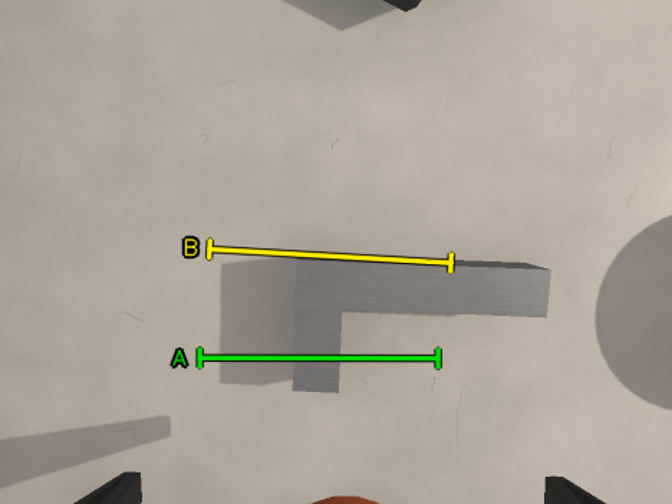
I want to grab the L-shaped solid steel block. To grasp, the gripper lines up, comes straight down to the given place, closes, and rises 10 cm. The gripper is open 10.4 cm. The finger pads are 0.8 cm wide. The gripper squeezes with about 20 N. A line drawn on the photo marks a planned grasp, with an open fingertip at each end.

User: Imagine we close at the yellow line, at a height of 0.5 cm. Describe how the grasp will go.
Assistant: A finger hits the L-shaped solid steel block on the way in.
